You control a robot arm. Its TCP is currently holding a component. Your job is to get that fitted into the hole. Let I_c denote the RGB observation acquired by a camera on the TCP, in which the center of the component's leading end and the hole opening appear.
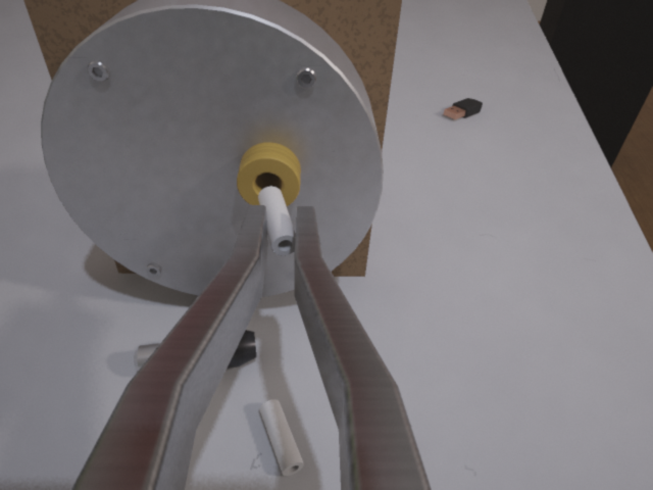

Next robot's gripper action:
Tilt the component's tail end 13° left and 3° to the far side, pivoting on its tip. Move the component 1.0 mm left and 0.6 mm to the near side. Then slide it straight in.
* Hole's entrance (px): (268, 185)
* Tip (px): (270, 196)
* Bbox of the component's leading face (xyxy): [258, 186, 281, 206]
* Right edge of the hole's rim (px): (282, 187)
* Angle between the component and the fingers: 14°
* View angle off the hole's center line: 33°
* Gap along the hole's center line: 5.0 mm
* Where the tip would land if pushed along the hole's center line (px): (271, 187)
